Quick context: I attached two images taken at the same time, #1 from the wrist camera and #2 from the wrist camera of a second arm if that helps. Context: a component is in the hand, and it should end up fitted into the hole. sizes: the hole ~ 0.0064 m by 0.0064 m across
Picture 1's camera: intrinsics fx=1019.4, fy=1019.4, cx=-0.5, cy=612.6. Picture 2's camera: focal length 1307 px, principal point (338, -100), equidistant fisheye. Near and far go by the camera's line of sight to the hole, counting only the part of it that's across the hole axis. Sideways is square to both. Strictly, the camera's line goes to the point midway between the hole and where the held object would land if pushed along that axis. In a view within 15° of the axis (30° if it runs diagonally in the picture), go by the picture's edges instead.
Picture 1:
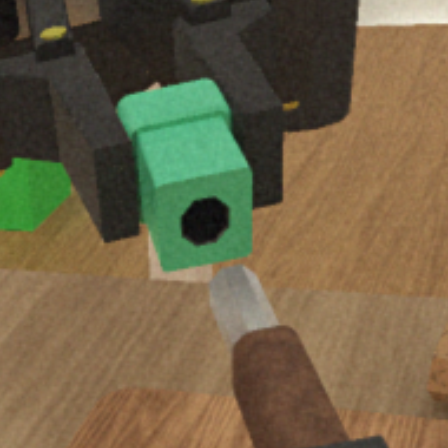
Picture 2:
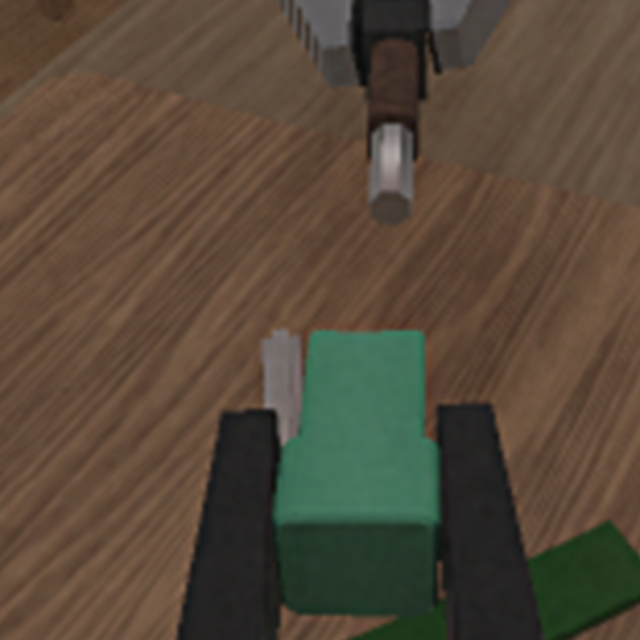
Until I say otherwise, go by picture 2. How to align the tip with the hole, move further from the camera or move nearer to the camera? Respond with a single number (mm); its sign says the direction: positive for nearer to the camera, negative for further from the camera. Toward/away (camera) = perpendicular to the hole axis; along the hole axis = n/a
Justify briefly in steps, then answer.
Picture 2: tip at (390, 208), hole at (368, 374)
Picture 1: tip at (231, 286), hole at (205, 221)
Let g be the gap along the axis, d the offset away from picture 2's camera, and s the offset to the right in picture 2
s ≈ 1.7 mm
In picture 2 it looks 22.3 mm out along the axis: 0.67 g - 0.74 d + 0.01 s = 22.3
In picture 1 it looks 8.3 mm out along the axis: 0.48 g + 0.85 d - 0.24 s = 8.3
Solving: g = 27.5 mm, d = -5.3 mm
Answer: -5.3
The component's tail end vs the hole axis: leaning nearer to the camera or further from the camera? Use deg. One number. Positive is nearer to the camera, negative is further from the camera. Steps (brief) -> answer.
Tip at (390, 208)
50 mm back along its center line: (396, 38)
If it were straight, that would be at (396, 38)
The difference has a component of 0.0 px further from the camera
At about 5.32 px/mm, that's 0.0 / 5.32 = 0.0 mm
Its tail end leans asin(0.0 / 50) = 0° that way
Answer: 0
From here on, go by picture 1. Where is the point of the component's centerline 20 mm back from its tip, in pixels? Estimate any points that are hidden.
(271, 378)
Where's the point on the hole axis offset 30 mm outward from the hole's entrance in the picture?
(253, 331)
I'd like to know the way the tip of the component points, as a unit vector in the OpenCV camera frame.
[-0.06, -0.72, 0.69]
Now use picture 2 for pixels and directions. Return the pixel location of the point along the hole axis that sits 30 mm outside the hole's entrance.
(376, 229)
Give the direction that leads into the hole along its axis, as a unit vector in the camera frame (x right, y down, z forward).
[-0.05, 0.36, -0.93]
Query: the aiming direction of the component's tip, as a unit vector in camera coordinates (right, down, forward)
[-0.05, 0.36, -0.93]
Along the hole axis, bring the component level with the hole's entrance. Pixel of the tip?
(385, 341)
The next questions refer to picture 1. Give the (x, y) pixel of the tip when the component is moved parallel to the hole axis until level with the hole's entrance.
(189, 189)
